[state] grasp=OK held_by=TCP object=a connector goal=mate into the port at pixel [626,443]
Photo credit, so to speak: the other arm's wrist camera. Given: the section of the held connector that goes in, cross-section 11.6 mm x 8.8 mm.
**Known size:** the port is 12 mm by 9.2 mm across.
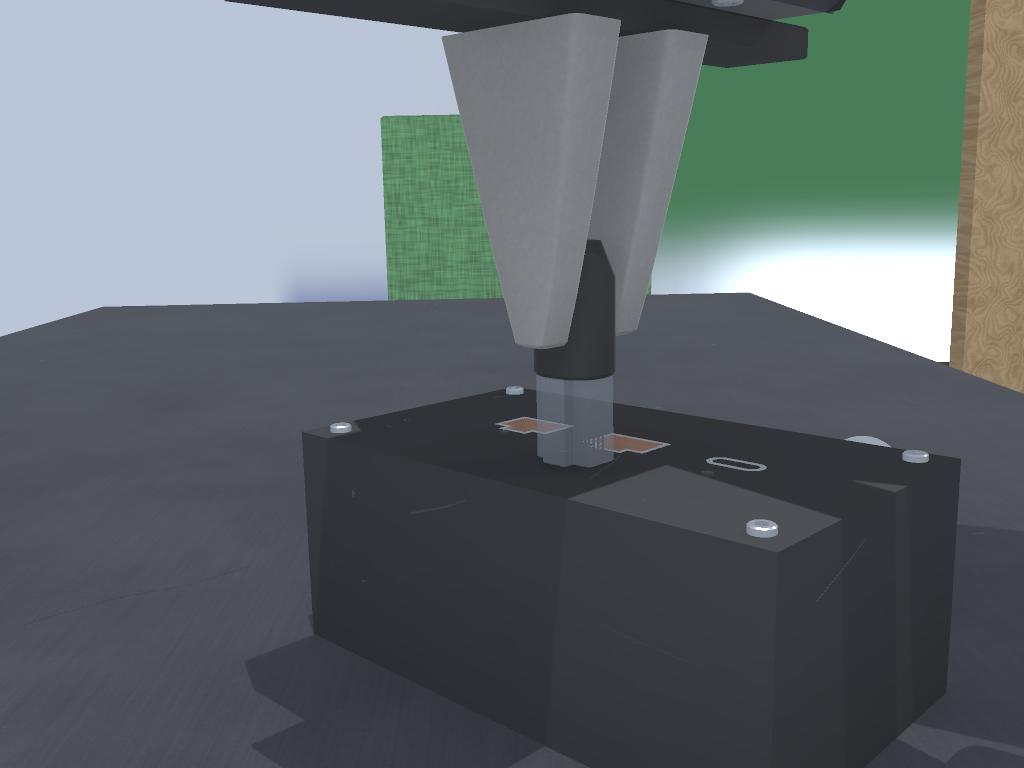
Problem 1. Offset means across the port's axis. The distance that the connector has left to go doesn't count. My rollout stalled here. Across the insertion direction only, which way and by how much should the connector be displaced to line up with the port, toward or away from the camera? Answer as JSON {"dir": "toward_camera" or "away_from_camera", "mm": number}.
{"dir": "away_from_camera", "mm": 12}
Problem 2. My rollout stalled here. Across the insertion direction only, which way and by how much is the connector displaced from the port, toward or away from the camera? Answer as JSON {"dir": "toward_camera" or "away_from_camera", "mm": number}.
{"dir": "toward_camera", "mm": 12}
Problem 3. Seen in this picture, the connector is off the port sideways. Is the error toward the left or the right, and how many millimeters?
Toward the left, 9 mm
